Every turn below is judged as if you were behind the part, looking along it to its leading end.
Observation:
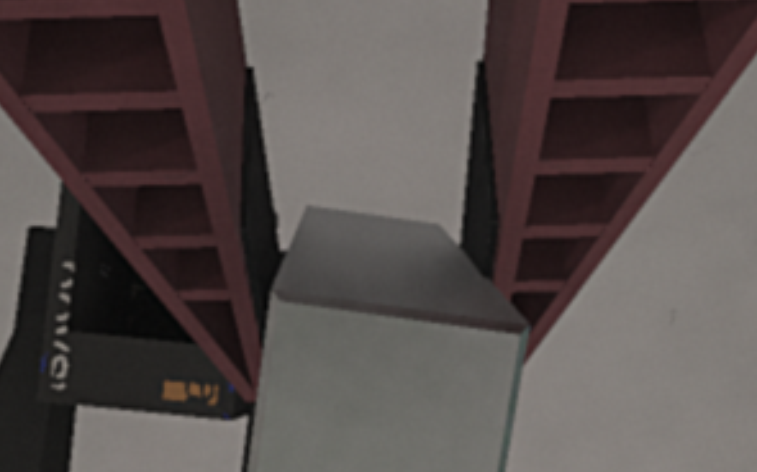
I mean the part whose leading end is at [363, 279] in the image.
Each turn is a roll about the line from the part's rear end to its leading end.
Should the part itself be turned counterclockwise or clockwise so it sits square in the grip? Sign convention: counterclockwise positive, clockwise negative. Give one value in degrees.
+10
